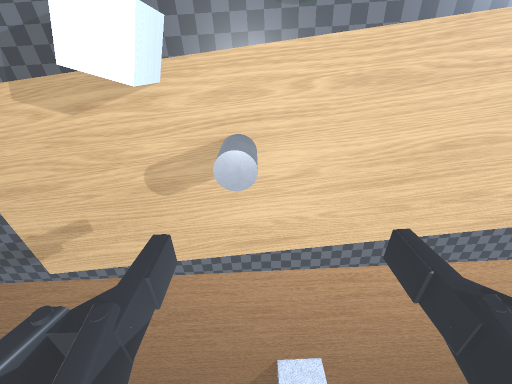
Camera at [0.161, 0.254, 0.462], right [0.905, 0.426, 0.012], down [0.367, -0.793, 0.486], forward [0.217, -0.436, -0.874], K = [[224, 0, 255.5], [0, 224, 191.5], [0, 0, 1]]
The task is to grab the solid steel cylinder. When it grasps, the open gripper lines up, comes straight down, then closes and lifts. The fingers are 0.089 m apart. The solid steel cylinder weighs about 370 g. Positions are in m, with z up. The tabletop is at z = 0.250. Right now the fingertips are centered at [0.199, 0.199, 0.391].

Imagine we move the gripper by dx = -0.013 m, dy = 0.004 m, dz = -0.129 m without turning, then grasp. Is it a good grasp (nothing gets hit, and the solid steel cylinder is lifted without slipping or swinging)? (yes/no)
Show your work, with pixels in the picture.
Open fingertips: [205, 139] and [304, 137]
Their height above the table: 0.013 m
Way in: clear.
The fingers overlap it by 0.035 m from their tips.
They meet a corner or a slope.
That's too steep for friction to hold.
Answer: no

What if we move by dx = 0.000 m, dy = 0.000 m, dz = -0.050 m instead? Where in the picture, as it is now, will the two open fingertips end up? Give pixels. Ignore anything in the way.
[198, 190] and [344, 187]

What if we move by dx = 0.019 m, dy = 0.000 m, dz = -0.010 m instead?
[219, 245] and [406, 241]

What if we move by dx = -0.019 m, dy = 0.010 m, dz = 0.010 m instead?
[119, 231] and [379, 225]

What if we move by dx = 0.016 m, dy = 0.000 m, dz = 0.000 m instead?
[210, 260] and [415, 255]

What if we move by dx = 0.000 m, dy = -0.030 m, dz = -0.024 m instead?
[173, 255] and [329, 251]

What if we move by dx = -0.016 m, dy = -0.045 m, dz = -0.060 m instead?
[161, 225] and [284, 222]

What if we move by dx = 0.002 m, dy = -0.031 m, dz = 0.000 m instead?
[162, 294] and [347, 290]

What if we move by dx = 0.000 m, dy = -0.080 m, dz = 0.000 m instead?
[136, 344] and [291, 340]
